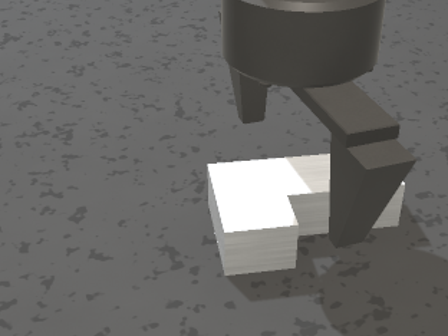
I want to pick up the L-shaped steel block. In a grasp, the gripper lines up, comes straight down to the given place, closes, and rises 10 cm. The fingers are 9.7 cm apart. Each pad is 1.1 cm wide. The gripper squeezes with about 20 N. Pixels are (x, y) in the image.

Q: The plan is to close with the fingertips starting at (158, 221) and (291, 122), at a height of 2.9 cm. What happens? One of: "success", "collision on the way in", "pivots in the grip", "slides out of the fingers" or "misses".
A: misses
